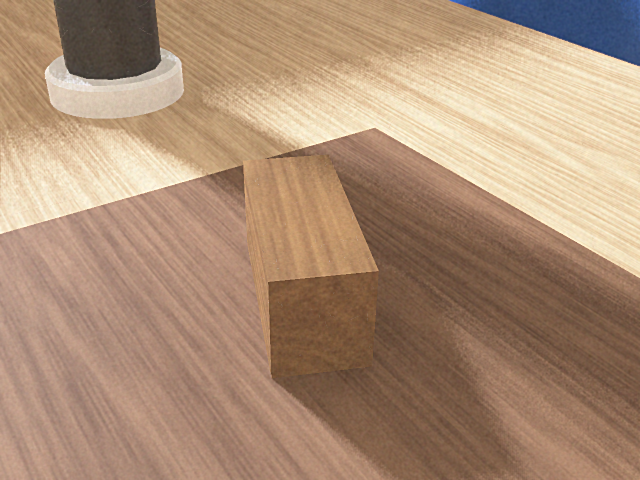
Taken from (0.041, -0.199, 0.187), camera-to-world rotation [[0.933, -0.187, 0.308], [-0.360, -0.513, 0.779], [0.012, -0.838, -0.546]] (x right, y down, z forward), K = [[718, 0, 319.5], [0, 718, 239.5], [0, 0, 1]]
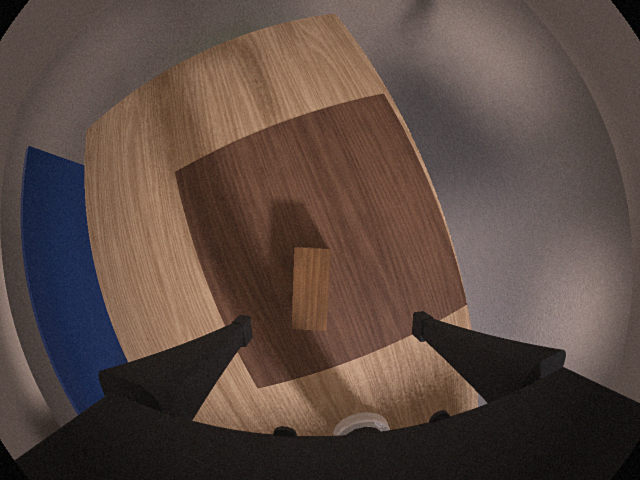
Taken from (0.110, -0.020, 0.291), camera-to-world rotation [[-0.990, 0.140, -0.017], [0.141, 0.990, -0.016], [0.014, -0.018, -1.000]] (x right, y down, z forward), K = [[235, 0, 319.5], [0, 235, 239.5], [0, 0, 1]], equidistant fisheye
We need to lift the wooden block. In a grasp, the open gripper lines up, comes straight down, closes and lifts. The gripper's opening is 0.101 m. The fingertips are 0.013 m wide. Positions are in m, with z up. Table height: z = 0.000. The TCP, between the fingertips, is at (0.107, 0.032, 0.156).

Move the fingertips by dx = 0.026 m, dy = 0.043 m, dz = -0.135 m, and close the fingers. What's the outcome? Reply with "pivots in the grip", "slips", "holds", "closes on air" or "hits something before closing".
holds
